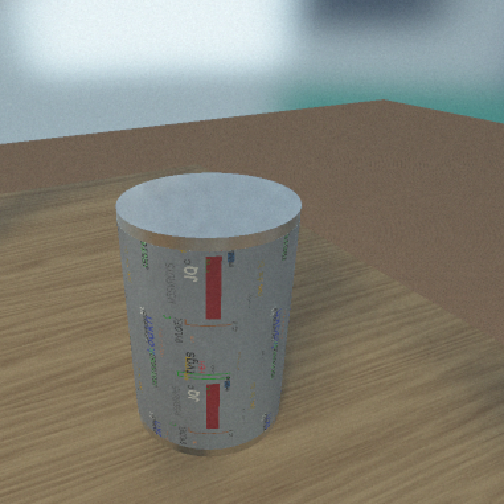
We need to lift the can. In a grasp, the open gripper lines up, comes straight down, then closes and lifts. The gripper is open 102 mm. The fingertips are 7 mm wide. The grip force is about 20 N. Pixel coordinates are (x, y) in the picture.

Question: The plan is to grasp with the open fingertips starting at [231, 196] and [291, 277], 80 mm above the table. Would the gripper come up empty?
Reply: Yes.
